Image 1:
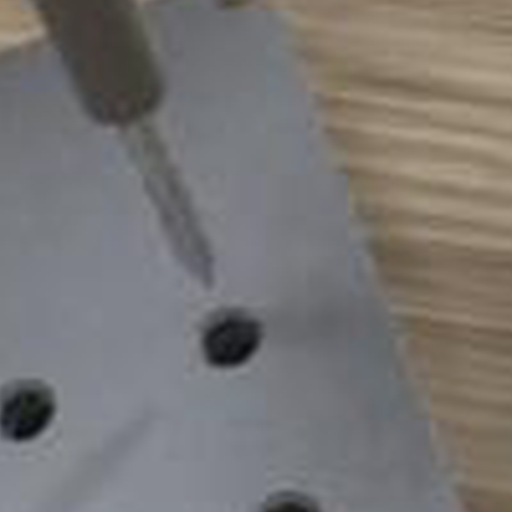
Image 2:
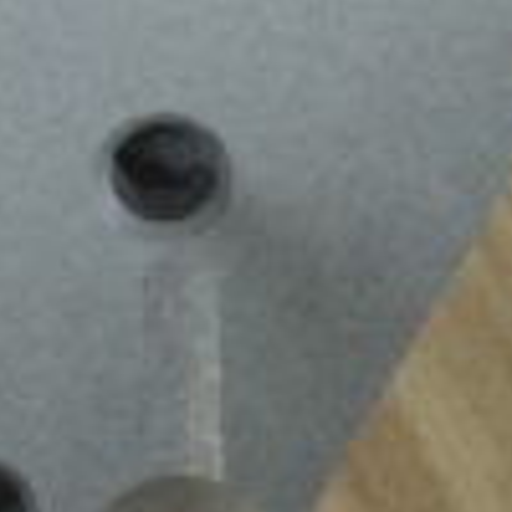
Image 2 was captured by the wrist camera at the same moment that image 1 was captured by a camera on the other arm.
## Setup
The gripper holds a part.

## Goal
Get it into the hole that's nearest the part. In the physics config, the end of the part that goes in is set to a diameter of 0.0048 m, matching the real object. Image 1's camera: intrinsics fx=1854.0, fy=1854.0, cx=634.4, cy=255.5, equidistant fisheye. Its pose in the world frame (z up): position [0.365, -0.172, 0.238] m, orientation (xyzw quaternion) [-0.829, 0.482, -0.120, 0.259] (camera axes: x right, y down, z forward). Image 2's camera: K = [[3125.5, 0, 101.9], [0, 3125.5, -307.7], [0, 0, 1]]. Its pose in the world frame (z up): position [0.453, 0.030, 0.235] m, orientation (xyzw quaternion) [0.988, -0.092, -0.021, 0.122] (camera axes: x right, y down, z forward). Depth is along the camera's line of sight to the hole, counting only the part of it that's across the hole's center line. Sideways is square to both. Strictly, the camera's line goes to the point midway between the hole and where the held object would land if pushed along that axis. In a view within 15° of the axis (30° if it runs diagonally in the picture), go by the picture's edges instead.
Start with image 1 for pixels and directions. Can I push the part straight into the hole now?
Yes. It's lined up and straight, so slide it straight in.
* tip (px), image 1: x=209, y=284
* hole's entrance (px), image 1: x=227, y=337
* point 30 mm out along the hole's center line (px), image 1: x=168, y=208
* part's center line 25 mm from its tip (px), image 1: x=158, y=170
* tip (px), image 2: x=177, y=246
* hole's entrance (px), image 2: x=163, y=179
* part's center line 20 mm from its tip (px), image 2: x=179, y=387
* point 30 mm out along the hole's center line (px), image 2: x=163, y=377
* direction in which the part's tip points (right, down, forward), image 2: [0.02, -0.25, 0.97]
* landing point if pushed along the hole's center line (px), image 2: x=176, y=176
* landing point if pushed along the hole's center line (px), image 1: x=231, y=332
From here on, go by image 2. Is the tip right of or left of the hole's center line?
right
